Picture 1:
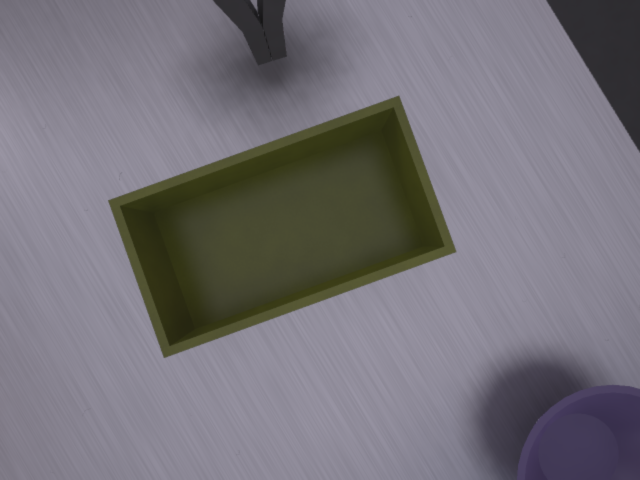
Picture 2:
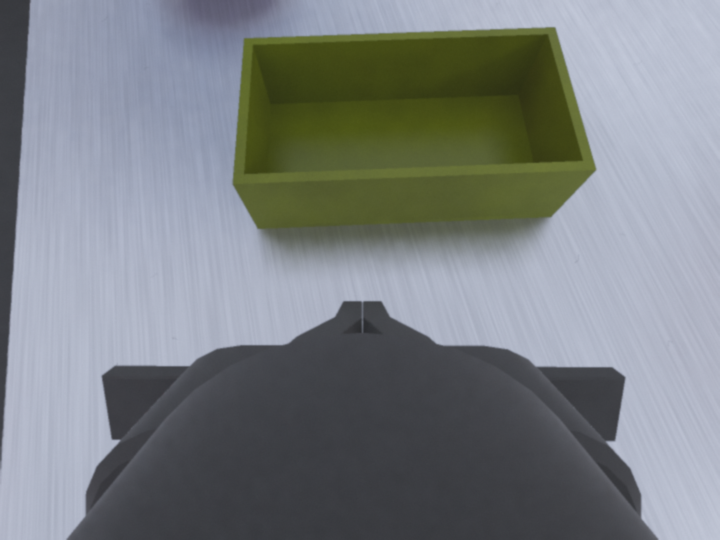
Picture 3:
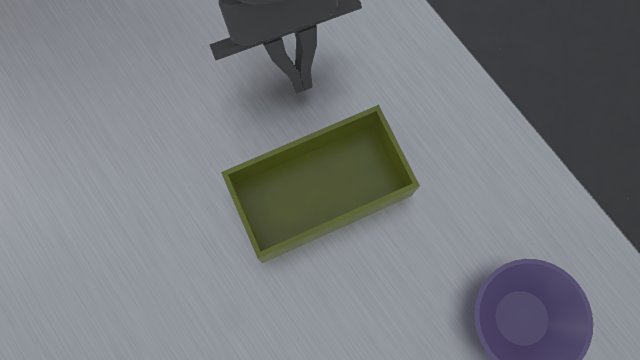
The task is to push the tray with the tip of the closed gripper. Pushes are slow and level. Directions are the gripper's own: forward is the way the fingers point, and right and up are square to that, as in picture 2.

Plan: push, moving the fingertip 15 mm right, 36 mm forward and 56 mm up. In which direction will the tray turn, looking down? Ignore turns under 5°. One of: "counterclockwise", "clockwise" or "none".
none
